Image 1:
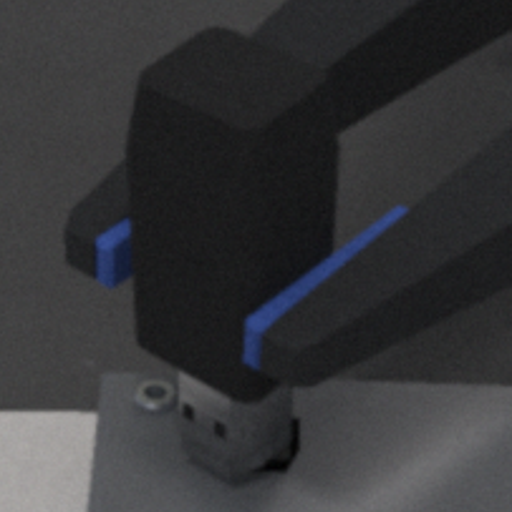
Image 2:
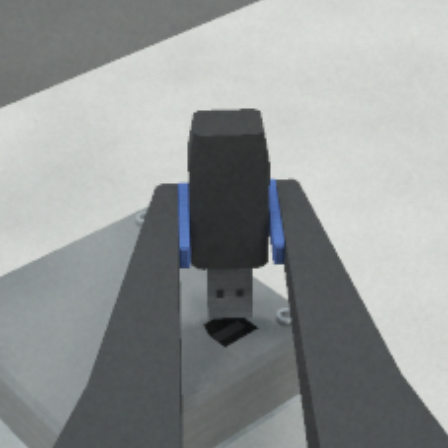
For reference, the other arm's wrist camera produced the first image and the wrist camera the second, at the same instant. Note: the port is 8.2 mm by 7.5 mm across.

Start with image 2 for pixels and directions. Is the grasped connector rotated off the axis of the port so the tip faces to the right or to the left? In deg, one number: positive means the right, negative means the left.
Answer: -0.4

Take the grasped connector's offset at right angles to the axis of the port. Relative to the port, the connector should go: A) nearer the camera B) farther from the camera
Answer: A

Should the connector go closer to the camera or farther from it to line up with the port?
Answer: Closer

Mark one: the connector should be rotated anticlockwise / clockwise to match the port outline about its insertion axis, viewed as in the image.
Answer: anticlockwise

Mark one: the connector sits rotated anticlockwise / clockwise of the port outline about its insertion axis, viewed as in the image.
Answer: clockwise

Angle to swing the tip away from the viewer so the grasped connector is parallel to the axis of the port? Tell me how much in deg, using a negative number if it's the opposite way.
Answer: 3.2

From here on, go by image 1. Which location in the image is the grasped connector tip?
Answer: (230, 444)

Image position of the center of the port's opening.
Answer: (255, 443)

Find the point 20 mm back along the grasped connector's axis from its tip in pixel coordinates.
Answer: (231, 269)

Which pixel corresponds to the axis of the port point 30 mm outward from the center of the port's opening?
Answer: (276, 163)

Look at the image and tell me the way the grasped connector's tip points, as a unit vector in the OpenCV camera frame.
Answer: [0.06, 0.63, 0.77]

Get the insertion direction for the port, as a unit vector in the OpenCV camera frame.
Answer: [0.01, 0.66, 0.75]

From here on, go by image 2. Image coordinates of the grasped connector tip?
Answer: (229, 307)

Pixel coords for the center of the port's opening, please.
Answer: (228, 327)

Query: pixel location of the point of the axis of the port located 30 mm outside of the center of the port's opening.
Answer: (226, 189)

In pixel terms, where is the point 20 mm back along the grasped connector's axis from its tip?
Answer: (228, 214)

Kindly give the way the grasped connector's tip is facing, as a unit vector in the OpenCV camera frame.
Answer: [0.04, 0.83, 0.55]

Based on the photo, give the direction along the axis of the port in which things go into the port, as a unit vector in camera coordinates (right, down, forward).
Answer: [0.05, 0.80, 0.60]

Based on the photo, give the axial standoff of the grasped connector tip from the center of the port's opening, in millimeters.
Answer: 2.1 mm

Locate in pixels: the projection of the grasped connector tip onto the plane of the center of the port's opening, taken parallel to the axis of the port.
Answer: (229, 315)

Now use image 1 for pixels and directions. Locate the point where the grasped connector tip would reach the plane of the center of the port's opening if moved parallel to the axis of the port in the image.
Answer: (229, 460)
